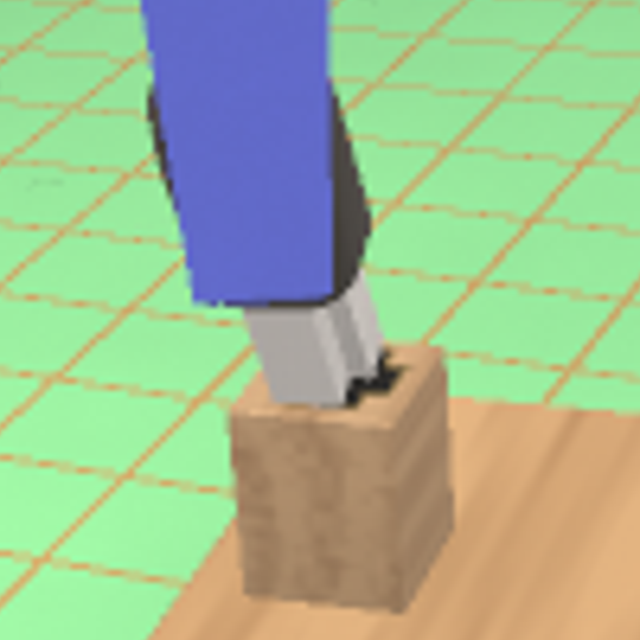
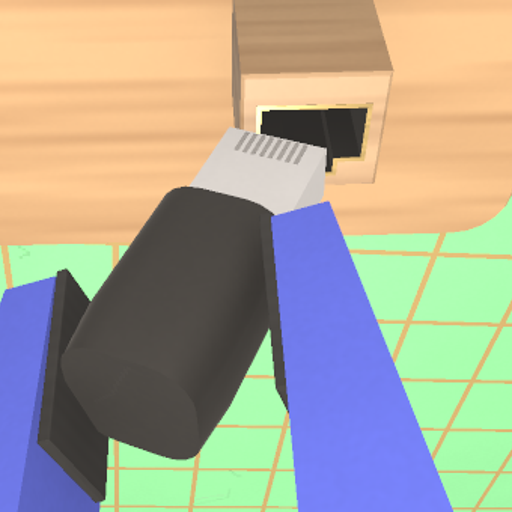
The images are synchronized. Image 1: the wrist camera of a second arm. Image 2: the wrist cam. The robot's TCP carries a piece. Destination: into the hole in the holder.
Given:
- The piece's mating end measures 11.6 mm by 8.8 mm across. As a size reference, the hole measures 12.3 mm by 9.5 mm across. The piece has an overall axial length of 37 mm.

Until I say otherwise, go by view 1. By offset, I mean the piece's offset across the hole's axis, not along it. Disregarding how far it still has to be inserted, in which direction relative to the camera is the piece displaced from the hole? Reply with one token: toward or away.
toward
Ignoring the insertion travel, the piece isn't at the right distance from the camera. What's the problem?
It's too close to the camera.
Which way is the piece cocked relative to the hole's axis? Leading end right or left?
Right
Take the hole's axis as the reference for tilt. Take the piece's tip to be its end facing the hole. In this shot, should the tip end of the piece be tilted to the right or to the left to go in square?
It should be tilted to the left.
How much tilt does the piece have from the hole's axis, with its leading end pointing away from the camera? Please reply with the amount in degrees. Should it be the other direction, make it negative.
23.6
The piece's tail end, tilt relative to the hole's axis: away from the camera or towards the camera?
Towards
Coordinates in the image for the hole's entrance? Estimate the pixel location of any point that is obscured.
(337, 375)
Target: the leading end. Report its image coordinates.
(322, 357)
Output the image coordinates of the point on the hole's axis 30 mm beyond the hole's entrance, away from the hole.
(315, 77)
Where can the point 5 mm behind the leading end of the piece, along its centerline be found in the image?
(311, 323)
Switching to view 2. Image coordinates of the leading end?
(277, 159)
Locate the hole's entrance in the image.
(312, 134)
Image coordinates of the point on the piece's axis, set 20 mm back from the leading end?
(208, 276)
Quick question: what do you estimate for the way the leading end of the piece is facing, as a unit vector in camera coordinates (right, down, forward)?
[0.39, -0.70, 0.61]
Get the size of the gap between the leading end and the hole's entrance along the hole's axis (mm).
4.1
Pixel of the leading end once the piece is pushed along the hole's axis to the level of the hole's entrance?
(275, 137)
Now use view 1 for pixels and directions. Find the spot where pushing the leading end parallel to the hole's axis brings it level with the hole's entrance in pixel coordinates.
(325, 396)
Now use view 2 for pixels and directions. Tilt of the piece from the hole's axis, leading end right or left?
Right
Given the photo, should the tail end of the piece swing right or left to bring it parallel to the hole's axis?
Right
